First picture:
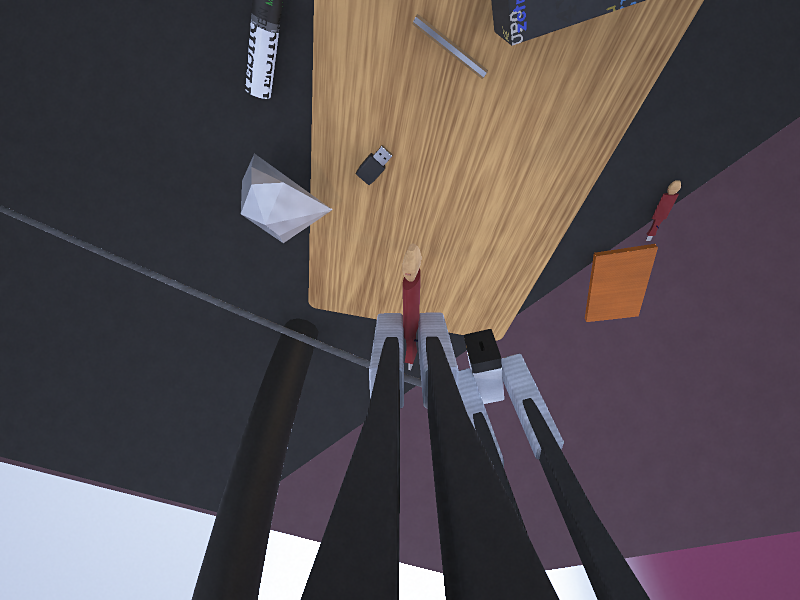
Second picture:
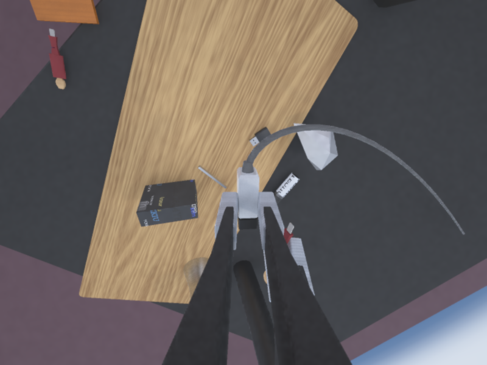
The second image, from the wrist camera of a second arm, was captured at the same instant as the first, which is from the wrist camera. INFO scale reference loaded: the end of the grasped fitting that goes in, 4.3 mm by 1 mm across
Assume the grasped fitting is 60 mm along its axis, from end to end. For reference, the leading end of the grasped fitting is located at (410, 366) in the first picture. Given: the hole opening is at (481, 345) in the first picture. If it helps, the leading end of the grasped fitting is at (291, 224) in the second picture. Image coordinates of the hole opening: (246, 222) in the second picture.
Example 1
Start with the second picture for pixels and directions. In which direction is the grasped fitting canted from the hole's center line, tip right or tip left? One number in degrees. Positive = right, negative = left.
+14
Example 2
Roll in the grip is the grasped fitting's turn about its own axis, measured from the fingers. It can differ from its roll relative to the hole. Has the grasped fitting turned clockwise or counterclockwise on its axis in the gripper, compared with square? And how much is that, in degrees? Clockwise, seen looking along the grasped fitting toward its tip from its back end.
Clockwise, 17°
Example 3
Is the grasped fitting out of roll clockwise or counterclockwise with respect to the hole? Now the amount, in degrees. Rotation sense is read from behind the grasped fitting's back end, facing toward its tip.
Clockwise, 22°
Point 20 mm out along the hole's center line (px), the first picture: (477, 315)
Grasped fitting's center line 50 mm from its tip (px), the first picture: (411, 272)
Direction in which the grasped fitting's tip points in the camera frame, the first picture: [0.02, 0.74, 0.68]
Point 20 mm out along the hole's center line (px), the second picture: (246, 244)
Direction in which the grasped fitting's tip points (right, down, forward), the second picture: [0.25, -0.86, -0.45]
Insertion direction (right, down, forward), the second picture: [0.01, -0.90, -0.43]
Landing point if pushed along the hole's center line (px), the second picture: (292, 223)
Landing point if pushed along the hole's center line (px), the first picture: (411, 367)
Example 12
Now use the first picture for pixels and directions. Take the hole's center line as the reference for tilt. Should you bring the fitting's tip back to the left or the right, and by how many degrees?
The right, 14°
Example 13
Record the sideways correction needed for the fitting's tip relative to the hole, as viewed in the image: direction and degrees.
Right, 14°
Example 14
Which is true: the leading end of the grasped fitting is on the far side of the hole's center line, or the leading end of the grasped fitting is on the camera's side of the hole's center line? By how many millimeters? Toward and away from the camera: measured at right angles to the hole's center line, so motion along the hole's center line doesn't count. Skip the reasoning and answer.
Camera's side, 1.7 mm
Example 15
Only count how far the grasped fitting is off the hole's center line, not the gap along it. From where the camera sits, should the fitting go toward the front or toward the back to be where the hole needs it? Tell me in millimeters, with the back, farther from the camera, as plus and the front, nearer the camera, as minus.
+1.7 mm
